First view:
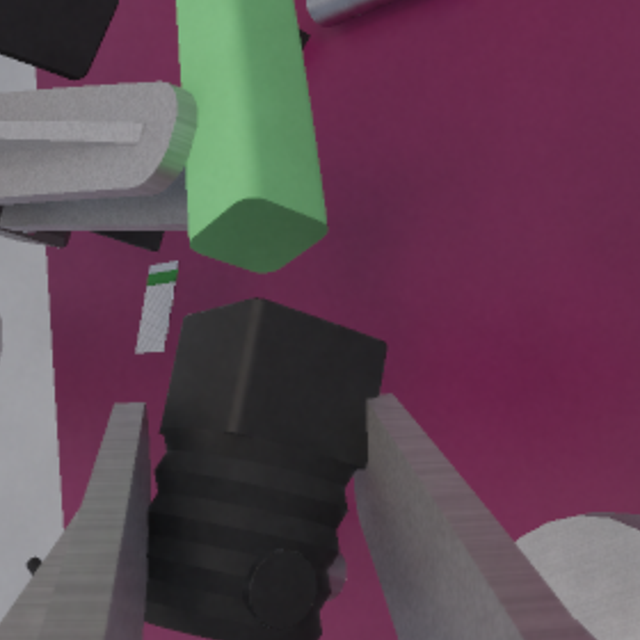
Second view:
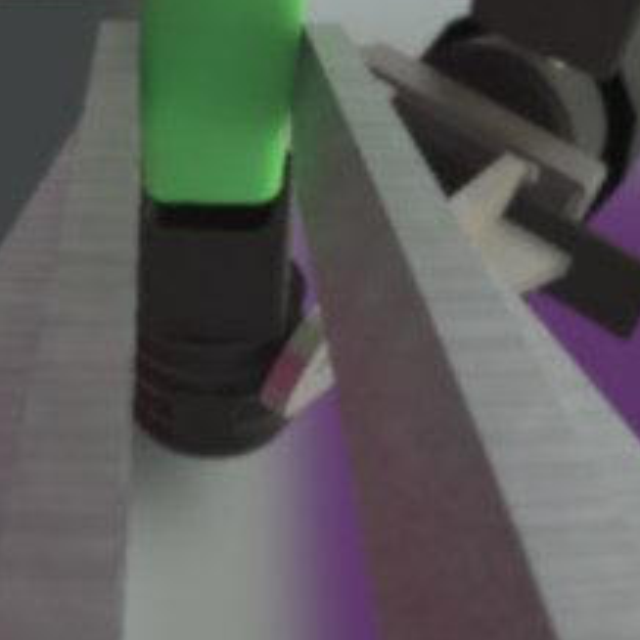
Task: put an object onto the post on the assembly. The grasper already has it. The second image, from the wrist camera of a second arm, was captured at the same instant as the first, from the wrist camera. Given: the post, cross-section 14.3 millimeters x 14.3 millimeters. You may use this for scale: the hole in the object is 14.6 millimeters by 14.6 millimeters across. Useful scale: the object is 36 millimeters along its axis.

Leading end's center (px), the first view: (283, 328)
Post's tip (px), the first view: (258, 237)
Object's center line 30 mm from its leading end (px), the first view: (232, 581)
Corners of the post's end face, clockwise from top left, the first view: (181, 247), (247, 192), (337, 227), (268, 276)
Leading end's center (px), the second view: (212, 191)
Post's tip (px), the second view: (211, 144)
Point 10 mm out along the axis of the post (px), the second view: (208, 195)
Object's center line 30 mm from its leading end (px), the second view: (212, 372)
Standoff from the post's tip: 15.2 mm
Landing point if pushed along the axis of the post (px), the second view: (217, 114)
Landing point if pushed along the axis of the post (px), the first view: (273, 221)

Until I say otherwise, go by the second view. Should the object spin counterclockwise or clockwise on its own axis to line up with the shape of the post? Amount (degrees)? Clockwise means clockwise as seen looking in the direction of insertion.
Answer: Clockwise, 6 degrees

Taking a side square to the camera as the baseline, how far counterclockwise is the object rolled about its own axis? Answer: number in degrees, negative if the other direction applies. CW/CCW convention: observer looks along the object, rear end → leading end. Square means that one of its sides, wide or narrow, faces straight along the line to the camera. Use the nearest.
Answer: 6

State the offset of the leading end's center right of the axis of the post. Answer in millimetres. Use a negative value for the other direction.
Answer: 0.4

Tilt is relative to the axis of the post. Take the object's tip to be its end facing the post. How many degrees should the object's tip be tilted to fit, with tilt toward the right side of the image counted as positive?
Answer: 4°

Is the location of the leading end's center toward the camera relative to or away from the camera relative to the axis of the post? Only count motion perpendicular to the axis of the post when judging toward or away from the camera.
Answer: Away

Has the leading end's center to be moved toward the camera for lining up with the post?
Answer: Yes

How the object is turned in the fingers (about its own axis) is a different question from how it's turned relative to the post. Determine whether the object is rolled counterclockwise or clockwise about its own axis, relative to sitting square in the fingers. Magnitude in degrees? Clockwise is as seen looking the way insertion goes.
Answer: Clockwise, 28 degrees

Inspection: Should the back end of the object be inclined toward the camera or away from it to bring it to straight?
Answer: The back end should be inclined 20° away from the camera.

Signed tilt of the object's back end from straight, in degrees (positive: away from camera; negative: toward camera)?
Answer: -20°

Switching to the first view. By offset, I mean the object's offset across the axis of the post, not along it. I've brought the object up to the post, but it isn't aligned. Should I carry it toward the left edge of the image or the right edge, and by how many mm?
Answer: The left edge, 2.1 mm

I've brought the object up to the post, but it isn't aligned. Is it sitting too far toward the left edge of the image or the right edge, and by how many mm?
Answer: The right edge, 2.1 mm
